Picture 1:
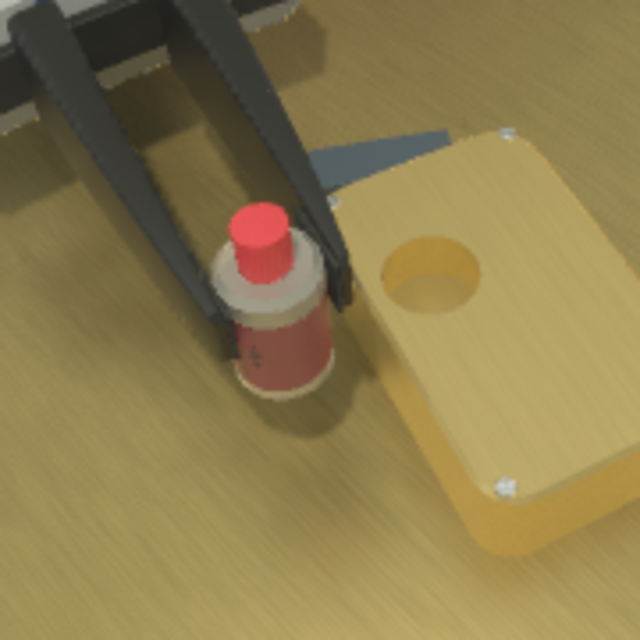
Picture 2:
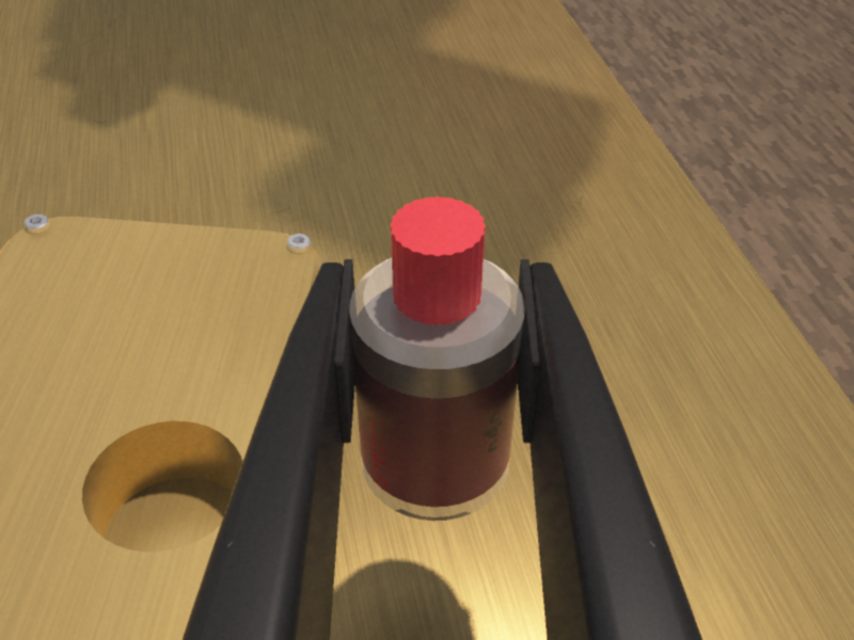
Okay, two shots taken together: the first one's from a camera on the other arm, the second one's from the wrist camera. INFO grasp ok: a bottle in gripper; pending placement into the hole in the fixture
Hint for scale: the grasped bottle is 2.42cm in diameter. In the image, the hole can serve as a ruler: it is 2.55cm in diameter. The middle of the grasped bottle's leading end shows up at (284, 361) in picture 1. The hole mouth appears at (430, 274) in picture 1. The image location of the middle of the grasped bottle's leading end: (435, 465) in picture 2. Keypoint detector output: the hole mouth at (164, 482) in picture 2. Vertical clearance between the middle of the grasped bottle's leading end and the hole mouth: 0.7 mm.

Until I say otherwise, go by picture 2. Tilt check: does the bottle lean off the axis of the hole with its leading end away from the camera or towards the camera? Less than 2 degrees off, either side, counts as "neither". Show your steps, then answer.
Leading end at (435, 465)
50 mm back along its center line: (437, 228)
If it were straight, that would be at (460, 230)
The difference has a component of 3.2 px away from the camera
At about 5.05 px/mm, that's 3.2 / 5.05 = 0.6 mm
Its rear end leans asin(0.6 / 50) = 1° that way, so its leading end points towards the camera
=> neither

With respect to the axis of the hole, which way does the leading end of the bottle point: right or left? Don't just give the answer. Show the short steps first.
Leading end at (435, 465)
50 mm back along its center line: (437, 228)
If it were straight, that would be at (460, 230)
The difference has a component of 21.8 px left
At about 7.69 px/mm, that's 21.8 / 7.69 = 2.8 mm
Its rear end leans asin(2.8 / 50) = 3° that way, so its leading end points right
=> Right

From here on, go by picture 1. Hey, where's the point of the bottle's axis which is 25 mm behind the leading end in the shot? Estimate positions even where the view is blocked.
(273, 300)

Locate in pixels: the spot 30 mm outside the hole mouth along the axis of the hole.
(426, 196)

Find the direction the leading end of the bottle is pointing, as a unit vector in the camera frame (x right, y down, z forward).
[-0.03, 0.40, 0.91]

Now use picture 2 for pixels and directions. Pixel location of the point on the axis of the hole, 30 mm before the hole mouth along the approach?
(134, 354)

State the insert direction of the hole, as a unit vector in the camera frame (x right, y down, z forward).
[-0.06, 0.71, 0.70]

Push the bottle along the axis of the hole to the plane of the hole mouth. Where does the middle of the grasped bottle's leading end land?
(435, 468)

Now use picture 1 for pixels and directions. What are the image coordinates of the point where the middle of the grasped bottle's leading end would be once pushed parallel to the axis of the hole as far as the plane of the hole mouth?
(285, 363)
